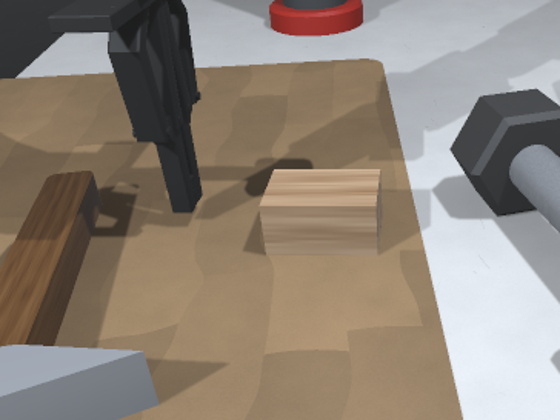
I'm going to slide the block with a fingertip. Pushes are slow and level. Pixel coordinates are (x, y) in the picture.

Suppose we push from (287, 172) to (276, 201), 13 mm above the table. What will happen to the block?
It slides, and turns counterclockwise by about 25° (seen from above).
